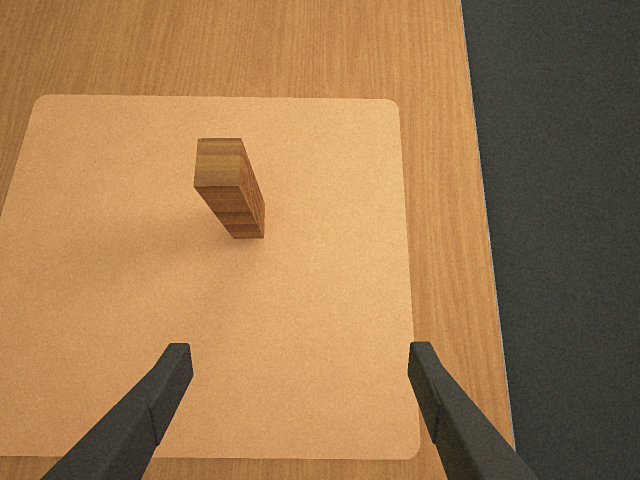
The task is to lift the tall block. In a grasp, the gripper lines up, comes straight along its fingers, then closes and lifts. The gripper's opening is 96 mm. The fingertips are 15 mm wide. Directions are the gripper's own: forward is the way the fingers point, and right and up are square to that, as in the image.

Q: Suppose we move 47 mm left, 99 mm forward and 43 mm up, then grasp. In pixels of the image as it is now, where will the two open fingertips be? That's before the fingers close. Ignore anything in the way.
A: (165, 213) and (307, 213)

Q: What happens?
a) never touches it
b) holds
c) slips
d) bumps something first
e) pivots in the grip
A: b
